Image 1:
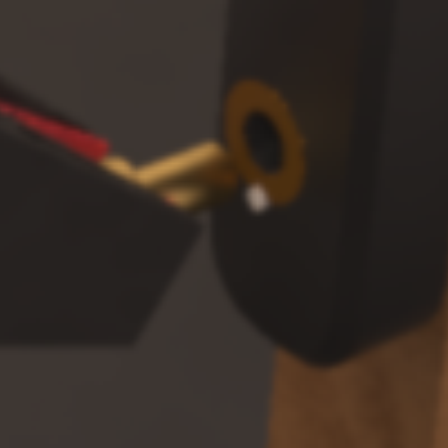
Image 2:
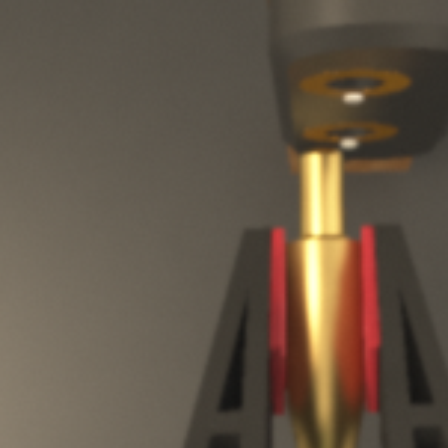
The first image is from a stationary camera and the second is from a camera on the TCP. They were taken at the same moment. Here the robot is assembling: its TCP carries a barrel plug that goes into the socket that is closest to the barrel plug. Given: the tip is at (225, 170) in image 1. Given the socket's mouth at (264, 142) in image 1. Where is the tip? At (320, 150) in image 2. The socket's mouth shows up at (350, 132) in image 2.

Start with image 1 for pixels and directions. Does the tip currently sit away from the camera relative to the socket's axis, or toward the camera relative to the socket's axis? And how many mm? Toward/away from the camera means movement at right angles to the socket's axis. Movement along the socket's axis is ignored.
away, 5.7 mm

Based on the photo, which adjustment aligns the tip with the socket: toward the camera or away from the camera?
toward

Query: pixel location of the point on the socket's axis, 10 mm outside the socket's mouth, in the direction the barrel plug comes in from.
(172, 177)

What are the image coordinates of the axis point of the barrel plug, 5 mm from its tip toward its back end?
(180, 187)

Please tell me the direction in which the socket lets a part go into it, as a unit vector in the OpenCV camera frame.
[0.76, -0.19, 0.63]

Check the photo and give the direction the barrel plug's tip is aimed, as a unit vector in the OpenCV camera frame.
[0.76, -0.19, 0.63]

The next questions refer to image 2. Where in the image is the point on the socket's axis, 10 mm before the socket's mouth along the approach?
(352, 218)

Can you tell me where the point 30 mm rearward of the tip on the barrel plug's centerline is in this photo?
(326, 417)

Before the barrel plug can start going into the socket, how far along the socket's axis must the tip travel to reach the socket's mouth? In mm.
1.2 mm

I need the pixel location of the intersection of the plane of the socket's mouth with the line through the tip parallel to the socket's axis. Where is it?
(320, 140)

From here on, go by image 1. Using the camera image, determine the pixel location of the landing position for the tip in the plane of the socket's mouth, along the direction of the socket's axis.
(236, 165)

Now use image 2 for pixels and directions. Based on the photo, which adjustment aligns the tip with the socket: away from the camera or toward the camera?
toward

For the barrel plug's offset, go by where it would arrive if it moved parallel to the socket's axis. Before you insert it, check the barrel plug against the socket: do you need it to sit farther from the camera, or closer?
Closer

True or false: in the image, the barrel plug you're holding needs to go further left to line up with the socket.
False

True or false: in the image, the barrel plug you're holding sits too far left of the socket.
True
